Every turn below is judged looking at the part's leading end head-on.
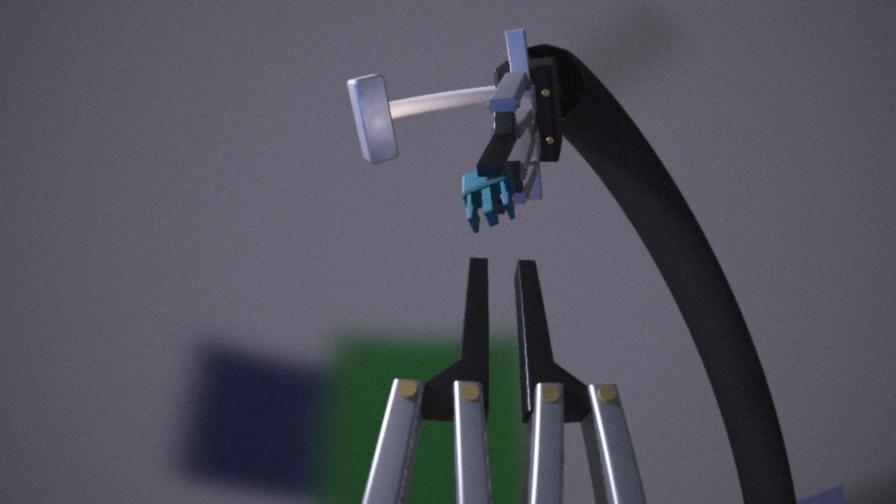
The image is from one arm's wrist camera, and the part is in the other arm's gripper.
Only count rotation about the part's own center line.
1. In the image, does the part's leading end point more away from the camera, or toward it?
toward

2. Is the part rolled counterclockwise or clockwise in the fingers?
counterclockwise
